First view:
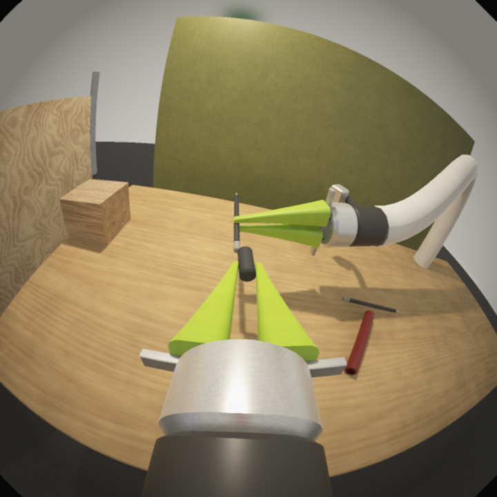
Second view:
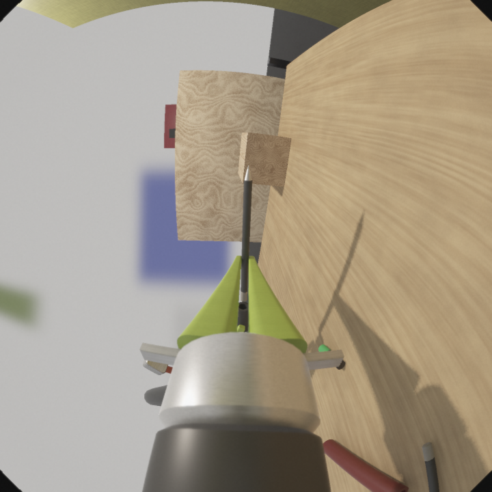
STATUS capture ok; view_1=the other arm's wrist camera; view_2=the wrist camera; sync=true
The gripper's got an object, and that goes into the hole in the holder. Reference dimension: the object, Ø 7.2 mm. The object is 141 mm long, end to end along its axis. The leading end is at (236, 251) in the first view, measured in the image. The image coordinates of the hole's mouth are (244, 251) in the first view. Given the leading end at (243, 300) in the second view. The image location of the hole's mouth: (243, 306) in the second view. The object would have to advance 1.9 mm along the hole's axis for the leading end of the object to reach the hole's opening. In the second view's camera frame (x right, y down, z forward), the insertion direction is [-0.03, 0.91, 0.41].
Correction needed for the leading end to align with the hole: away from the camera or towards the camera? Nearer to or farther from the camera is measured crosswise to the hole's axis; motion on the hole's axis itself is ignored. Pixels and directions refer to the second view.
towards
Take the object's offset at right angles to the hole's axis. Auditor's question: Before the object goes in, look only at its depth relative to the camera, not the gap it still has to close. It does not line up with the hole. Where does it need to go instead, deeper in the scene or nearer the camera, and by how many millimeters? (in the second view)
Nearer the camera, 8 mm
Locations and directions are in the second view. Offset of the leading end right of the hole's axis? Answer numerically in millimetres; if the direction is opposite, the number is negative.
0
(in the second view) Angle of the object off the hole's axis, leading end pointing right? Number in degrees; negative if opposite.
-0.1
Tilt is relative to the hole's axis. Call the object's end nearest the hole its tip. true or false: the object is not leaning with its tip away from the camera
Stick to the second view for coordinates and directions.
false
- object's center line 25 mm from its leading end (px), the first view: (236, 236)
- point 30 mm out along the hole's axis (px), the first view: (242, 234)
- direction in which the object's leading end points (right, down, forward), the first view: [0.05, 0.65, -0.76]
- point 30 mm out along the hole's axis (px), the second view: (243, 283)
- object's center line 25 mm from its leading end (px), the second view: (244, 282)
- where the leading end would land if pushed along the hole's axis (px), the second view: (243, 301)
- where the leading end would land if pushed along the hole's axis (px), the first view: (236, 252)
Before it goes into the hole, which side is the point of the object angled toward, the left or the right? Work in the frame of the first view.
It's angled toward the left.
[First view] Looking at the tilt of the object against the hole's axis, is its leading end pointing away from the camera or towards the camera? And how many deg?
0.4° towards
